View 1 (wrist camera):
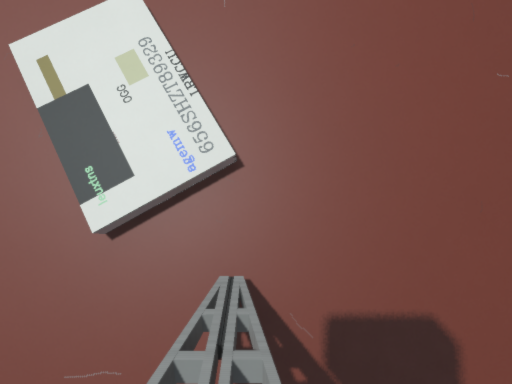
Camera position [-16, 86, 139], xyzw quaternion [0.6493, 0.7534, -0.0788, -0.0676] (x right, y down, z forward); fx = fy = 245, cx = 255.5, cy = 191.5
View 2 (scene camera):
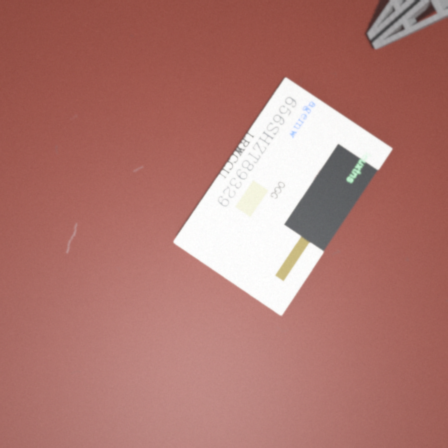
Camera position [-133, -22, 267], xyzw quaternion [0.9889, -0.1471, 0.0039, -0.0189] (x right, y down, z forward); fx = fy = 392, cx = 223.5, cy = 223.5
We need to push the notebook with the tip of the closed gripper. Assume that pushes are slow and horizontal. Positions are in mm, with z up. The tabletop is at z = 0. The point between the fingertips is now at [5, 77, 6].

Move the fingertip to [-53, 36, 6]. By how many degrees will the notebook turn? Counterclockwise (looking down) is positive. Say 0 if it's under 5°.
0

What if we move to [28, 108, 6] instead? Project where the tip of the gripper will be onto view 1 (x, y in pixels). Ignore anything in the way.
[286, 342]
